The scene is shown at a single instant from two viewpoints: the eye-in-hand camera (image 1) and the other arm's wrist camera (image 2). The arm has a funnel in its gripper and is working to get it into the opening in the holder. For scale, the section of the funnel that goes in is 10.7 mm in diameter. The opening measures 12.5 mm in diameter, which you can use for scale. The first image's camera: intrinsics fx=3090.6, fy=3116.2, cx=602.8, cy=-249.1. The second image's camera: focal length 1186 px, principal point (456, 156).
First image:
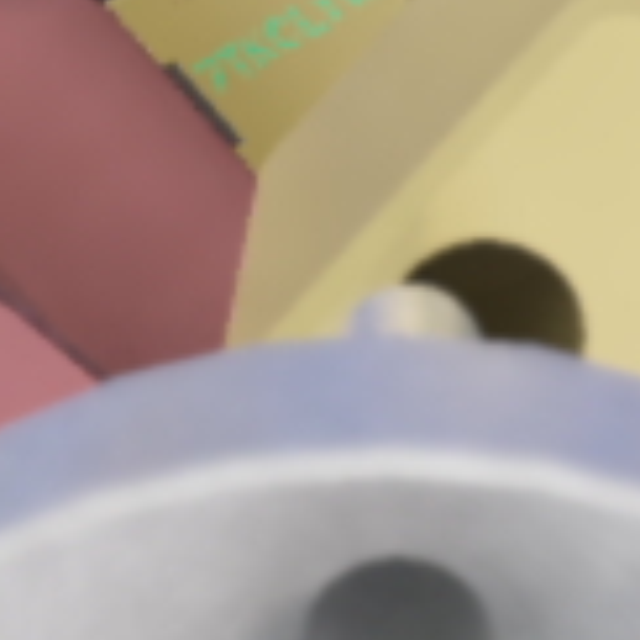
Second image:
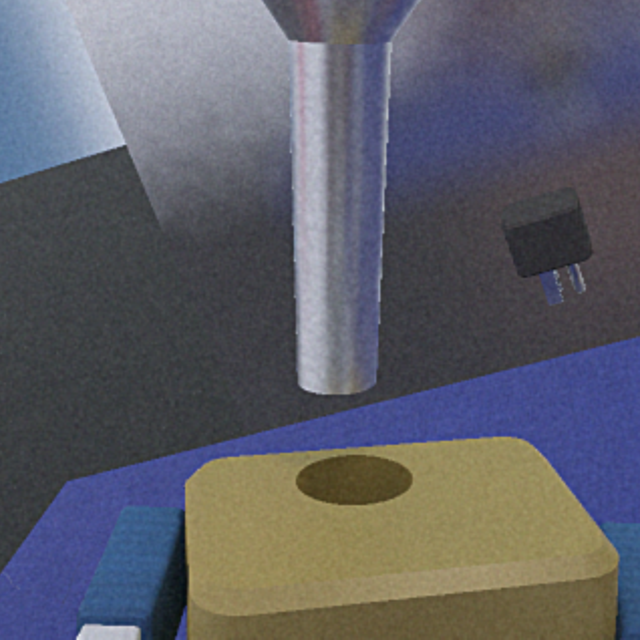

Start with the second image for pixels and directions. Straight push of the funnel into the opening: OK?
No. Shift the funnel 2.0 mm right and 4.7 mm to the near side. Then guide it straight in.
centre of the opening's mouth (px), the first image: (484, 336)
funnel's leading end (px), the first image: (408, 355)
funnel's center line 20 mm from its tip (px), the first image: (402, 496)
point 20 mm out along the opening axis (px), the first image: (488, 467)
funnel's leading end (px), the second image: (337, 380)
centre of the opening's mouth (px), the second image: (354, 479)
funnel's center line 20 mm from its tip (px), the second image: (338, 201)
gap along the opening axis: 9.3 mm
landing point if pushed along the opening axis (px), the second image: (336, 460)
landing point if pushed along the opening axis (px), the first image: (410, 300)
